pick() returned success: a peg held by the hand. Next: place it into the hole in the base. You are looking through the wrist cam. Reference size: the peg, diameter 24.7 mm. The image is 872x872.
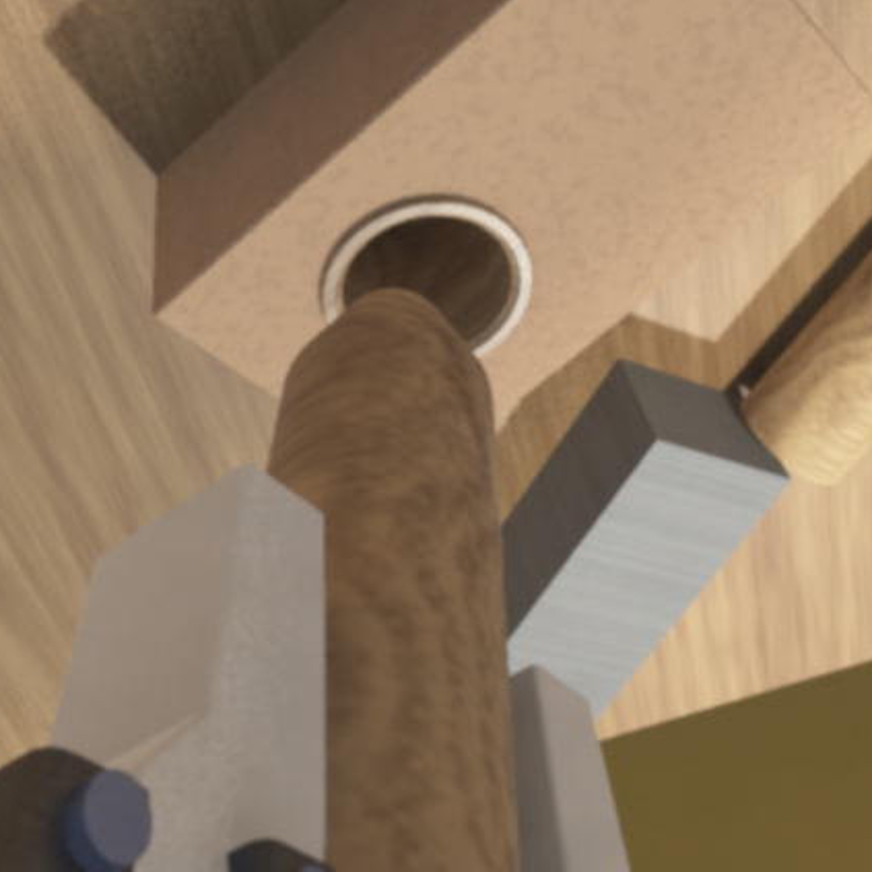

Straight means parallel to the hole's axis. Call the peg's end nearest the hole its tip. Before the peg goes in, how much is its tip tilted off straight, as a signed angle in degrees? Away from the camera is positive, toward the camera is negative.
+8.0°

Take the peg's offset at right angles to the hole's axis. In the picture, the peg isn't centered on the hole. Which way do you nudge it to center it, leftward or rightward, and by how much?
Rightward, 6.3 mm

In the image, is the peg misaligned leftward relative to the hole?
Yes

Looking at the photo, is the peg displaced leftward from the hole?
Yes

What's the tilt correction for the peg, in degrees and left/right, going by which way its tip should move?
9.2° left

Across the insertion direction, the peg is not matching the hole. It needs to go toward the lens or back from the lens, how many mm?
Back from the lens, 16.7 mm.
